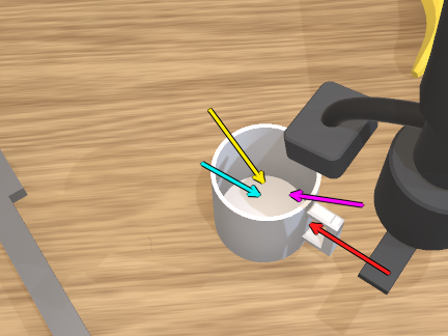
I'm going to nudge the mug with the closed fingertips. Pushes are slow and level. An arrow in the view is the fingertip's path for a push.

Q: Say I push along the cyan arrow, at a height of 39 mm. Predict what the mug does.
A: It slides along with almost no turn.
